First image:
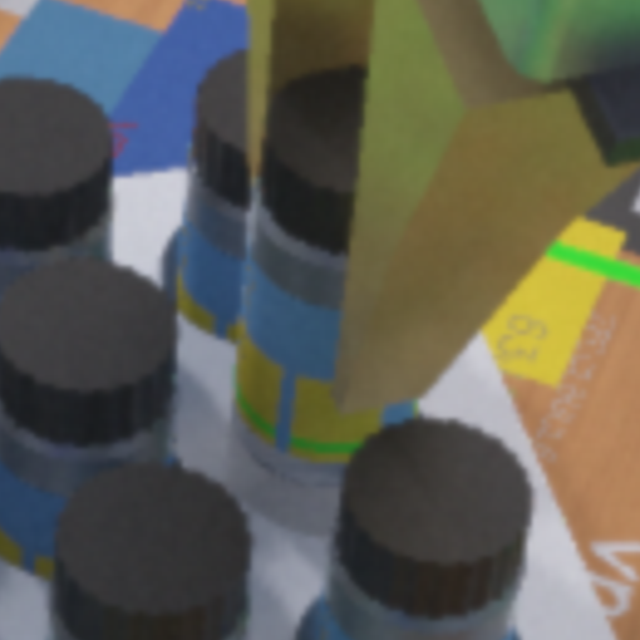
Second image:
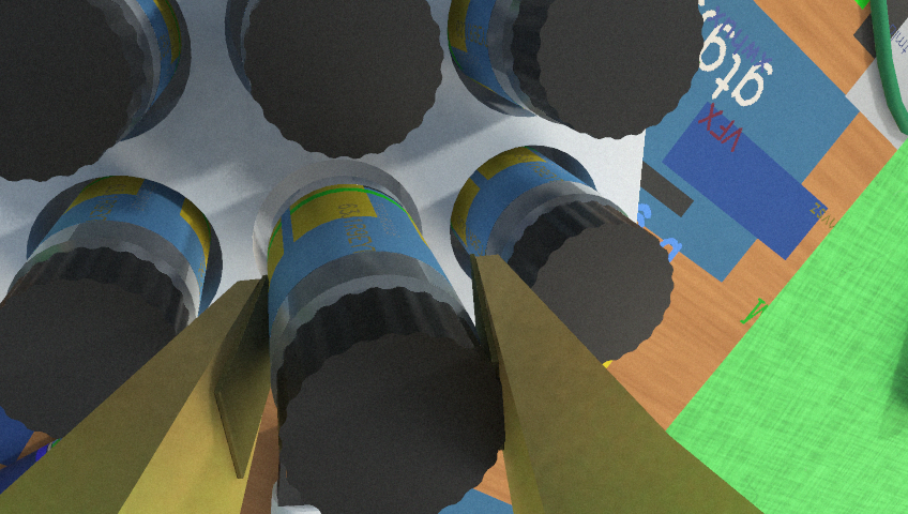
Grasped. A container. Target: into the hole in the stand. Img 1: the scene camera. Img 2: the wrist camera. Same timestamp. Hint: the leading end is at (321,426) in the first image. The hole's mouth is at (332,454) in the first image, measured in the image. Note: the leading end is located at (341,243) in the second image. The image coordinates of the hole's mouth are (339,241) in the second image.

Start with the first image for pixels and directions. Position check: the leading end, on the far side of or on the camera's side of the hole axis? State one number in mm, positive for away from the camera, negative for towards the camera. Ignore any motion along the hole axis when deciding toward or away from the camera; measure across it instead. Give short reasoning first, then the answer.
The first image: leading end at (321,426), hole at (332,454)
The second image: leading end at (341,243), hole at (339,241)
Let g be the gap along the axis, d the offset away from the first image's camera, and s the offset to the right in the first image
s ≈ -2.2 mm
In the first image it looks 4.0 mm out along the axis: 0.66 g + 0.75 d = 4.0
In the second image it looks 0.3 mm across the axis (right is positive): 0.84 d - 0.54 s = 0.3
Solving: g = 7.3 mm, d = -1.1 mm
Answer: -1.1
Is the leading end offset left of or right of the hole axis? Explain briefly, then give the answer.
Leading end at (321,426), hole at (332,454)
Gap along the axis ≈ 7.3 mm
Pushed straight in, it lands at (317,457)
Its miss has a component of 14.4 px left
Scale that way ≈ 6.45 px/mm
Offset = 14.4 / 6.45 = 2.2 mm
Answer: left
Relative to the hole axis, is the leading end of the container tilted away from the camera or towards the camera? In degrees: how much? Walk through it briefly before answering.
Leading end at (321,426)
50 mm back along its center line: (351,191)
If it were straight, that would be at (351,190)
The difference has a component of 0.2 px towards the camera
At about 4.87 px/mm, that's 0.2 / 4.87 = 0.0 mm
Its back end leans asin(0.0 / 50) = 0° that way
Answer: 0 degrees
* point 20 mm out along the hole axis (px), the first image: (344,366)
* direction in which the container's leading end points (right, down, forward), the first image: [-0.08, 0.70, 0.71]
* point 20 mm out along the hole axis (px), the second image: (351,281)
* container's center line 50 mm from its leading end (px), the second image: (382,379)
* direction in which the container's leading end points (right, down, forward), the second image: [-0.25, -0.37, 0.89]
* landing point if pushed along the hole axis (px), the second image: (338,230)
